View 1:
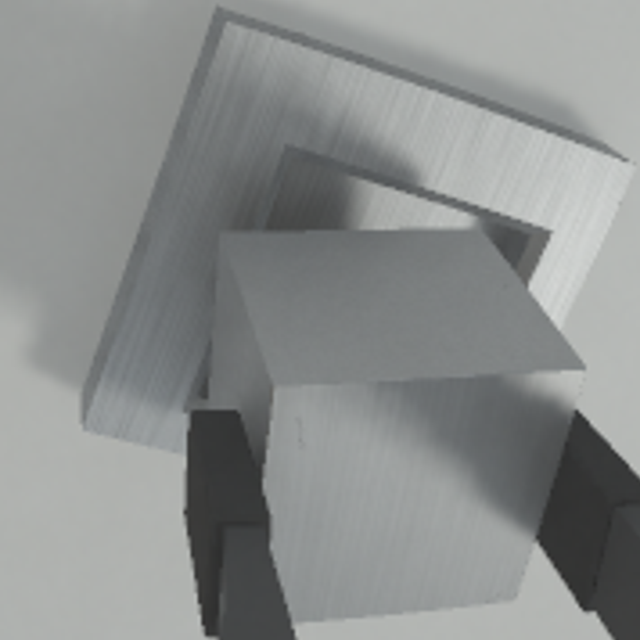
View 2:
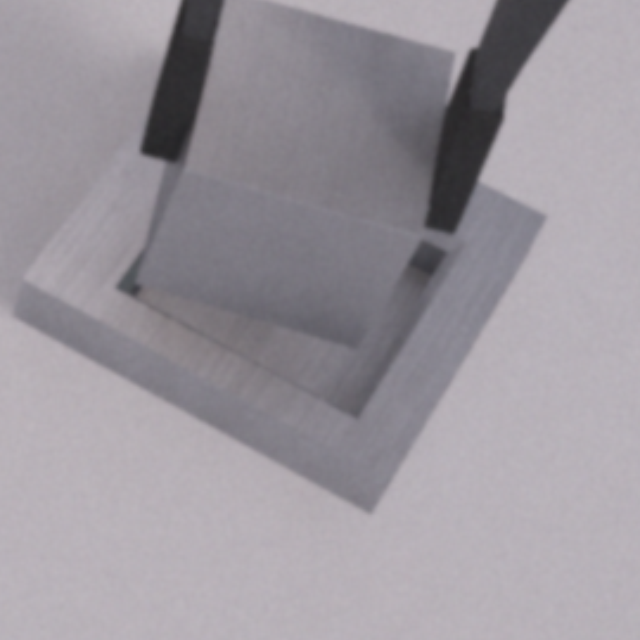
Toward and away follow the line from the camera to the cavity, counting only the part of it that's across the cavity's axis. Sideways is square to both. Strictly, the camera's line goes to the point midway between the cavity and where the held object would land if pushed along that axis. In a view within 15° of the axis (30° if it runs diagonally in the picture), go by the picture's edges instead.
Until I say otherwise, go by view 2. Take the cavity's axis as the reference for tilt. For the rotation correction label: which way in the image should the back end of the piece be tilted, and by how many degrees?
Left, 3°
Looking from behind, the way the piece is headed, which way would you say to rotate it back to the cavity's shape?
Clockwise.
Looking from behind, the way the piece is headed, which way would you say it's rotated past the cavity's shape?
Counterclockwise.
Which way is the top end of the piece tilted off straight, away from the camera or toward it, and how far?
Toward the camera, 5 degrees
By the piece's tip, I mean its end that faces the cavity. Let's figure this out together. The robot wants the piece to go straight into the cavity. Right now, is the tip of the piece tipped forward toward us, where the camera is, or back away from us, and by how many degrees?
Back away from us, 5 degrees.
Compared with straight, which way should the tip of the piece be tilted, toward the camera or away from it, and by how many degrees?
Toward the camera, 5°
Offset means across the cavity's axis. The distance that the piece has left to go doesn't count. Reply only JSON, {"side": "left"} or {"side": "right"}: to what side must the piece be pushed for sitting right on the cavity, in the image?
{"side": "right"}
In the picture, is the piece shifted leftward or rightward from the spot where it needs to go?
It's shifted leftward.
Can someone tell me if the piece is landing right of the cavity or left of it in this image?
It's landing left of it.
